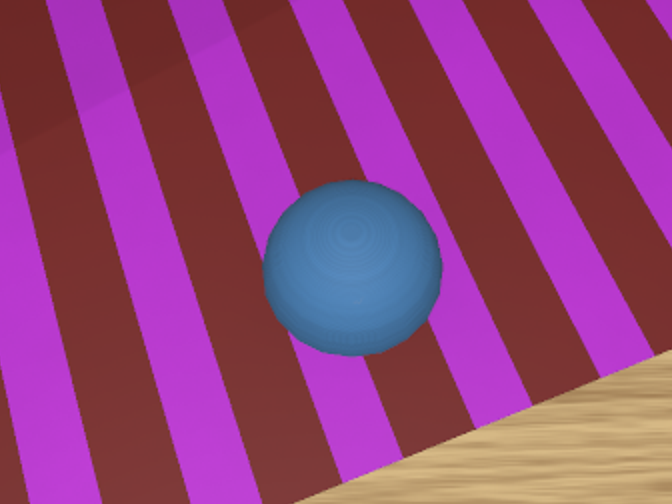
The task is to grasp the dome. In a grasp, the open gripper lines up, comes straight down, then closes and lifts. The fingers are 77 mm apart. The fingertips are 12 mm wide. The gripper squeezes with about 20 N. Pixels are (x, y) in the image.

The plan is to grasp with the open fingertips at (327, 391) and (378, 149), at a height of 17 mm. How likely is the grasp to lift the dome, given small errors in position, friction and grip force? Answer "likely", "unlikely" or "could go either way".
could go either way
